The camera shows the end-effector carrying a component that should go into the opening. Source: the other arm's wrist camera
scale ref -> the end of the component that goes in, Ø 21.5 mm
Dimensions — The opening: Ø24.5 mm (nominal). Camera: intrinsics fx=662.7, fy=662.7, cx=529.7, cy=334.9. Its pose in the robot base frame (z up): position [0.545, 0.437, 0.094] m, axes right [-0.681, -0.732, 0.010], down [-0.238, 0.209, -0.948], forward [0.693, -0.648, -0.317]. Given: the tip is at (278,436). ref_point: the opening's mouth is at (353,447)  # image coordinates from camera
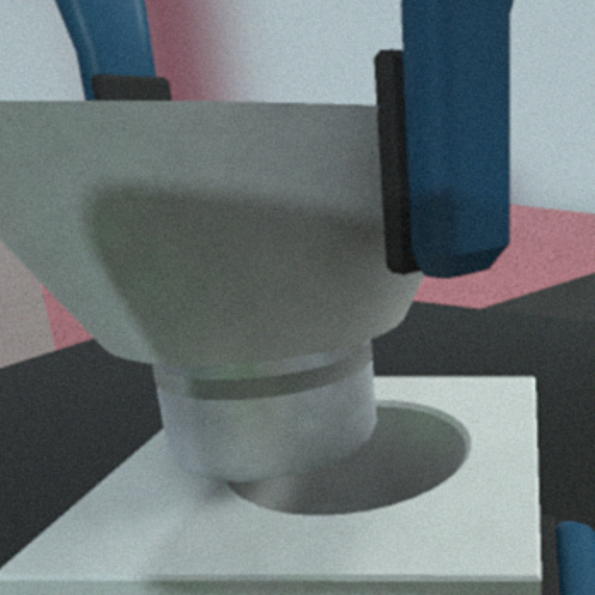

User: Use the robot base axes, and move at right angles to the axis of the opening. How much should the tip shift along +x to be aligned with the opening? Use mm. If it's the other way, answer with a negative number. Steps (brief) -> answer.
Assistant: Move right ≈ 7.6 mm, along [-0.39, -0.92, 0.00]
Move to the far side ≈ -4.3 mm, along [0.92, -0.39, 0.00]
x: 7.6 × -0.39 + -4.3 × 0.92 = -6.9 mm
Final answer: -6.9
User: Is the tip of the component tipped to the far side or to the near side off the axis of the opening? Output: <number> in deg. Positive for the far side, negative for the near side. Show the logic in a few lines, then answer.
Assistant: If it were straight, the component would be seen about 65° from end-on
It's seen about 67° from end-on
Its upper end leans 67 - 65 = 2° to the far side, so its tip points to the near side
Final answer: -2
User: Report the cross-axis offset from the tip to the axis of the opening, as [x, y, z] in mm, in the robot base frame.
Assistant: [-6.9, -5.3, 0.0]
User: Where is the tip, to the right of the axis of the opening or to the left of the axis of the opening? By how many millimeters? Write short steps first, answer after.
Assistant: Tip at (278,436), opening at (353,447)
Gap along the axis ≈ 0.6 mm
Pushed straight in, it lands at (278,441)
Its miss has a component of 73.1 px left
Scale that way ≈ 9.61 px/mm
Offset = 73.1 / 9.61 = 7.6 mm
Final answer: 7.6 mm left
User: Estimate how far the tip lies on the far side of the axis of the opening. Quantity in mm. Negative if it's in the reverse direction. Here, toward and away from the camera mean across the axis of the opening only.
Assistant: 4.3
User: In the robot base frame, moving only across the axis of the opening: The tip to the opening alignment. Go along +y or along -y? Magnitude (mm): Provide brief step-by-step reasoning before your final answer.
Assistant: Move right ≈ 7.6 mm, along [-0.39, -0.92, 0.00]
Move to the far side ≈ -4.3 mm, along [0.92, -0.39, 0.00]
y: 7.6 × -0.92 + -4.3 × -0.39 = -5.3 mm
Final answer: 5.3 mm -y
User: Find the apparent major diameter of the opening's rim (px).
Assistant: 236
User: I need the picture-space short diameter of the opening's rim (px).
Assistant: 105
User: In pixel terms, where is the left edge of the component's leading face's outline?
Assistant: (176,450)
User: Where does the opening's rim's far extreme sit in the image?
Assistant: (343,404)
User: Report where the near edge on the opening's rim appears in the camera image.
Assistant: (366,507)
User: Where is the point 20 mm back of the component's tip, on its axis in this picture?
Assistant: (256,257)
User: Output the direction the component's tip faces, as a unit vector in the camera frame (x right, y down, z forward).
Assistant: [0.01, 0.96, 0.28]
